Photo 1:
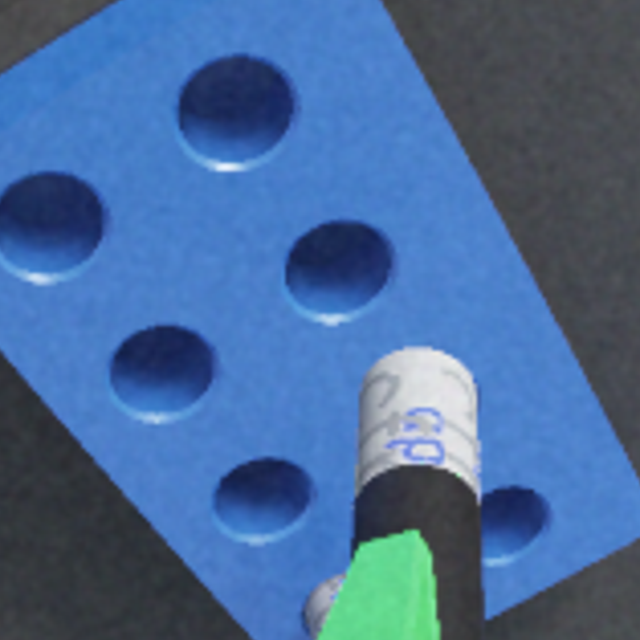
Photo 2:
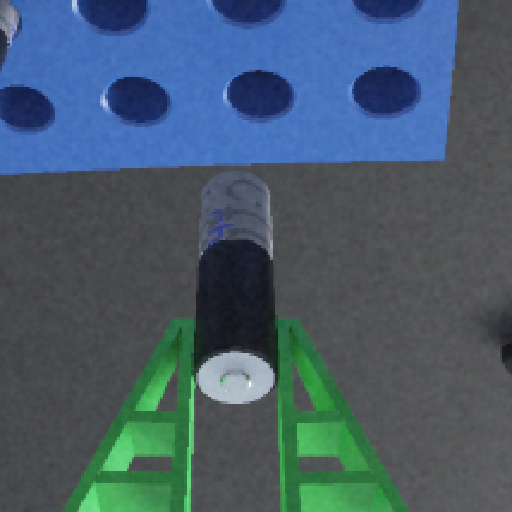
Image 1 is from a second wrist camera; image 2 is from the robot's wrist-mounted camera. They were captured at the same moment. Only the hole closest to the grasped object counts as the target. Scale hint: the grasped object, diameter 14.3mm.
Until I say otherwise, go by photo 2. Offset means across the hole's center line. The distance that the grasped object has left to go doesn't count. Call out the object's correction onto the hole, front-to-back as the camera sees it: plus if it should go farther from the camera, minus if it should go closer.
-3.3 mm
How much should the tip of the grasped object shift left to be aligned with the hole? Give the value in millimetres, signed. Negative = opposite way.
-3.6
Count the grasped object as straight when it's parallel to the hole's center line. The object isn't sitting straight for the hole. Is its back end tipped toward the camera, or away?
Toward
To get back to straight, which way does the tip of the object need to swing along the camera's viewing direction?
Toward the camera
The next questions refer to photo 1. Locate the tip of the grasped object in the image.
(417,393)
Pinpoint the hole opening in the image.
(339,272)
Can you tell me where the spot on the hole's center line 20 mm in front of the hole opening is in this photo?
(371,351)
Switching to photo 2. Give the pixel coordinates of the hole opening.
(259,96)
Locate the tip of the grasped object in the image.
(235,197)
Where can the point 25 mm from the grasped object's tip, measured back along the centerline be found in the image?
(235,278)
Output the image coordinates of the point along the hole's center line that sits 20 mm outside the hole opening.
(255,162)
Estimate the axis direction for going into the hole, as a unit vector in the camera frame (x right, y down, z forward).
[0.06, -0.83, 0.55]
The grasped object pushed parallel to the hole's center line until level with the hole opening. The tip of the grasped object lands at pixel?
(242,106)
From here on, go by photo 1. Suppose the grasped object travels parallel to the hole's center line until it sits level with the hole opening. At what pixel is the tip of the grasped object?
(370,282)
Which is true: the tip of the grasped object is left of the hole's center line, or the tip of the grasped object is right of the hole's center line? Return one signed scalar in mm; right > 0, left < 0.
3.3
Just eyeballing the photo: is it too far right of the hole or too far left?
It's too far right.
